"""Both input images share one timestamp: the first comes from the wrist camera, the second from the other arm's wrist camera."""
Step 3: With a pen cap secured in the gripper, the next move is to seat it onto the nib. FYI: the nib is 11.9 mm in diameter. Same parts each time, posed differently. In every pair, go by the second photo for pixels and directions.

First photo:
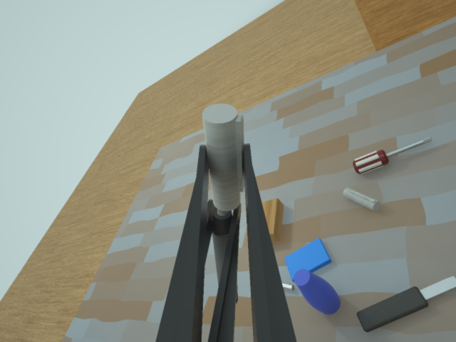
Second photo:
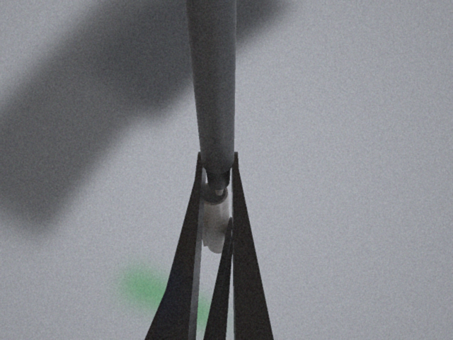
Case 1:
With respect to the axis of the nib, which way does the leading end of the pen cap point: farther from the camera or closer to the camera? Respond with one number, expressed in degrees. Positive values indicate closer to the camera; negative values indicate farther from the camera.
1

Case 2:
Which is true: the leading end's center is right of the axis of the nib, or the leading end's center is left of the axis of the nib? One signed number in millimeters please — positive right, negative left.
-3

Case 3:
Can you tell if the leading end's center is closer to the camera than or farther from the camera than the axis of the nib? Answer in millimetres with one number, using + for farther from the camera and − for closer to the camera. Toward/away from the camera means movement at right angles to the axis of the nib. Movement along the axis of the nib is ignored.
1

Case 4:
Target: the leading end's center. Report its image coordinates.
(213, 192)

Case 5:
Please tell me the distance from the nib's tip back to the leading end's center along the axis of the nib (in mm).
0 mm

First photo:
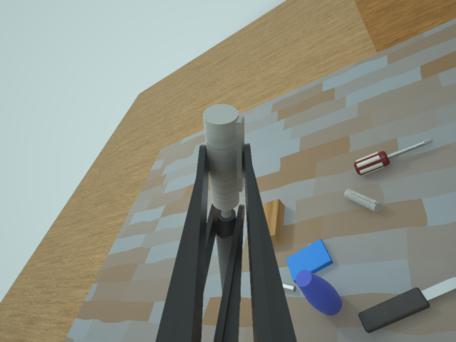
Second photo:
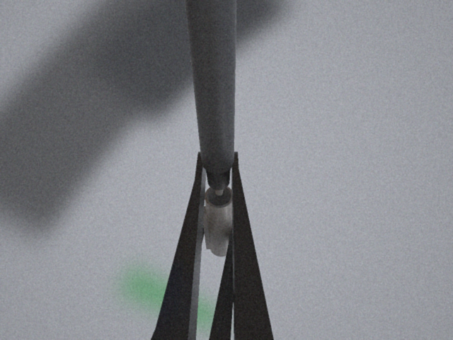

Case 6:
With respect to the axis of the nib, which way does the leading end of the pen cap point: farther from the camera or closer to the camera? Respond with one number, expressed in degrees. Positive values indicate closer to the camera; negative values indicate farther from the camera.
0

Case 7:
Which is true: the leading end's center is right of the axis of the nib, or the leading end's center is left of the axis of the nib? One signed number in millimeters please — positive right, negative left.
0

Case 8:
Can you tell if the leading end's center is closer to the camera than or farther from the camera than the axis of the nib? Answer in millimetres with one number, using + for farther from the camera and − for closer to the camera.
0

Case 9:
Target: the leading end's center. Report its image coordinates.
(219, 195)

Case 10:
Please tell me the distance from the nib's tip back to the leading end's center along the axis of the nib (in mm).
3 mm
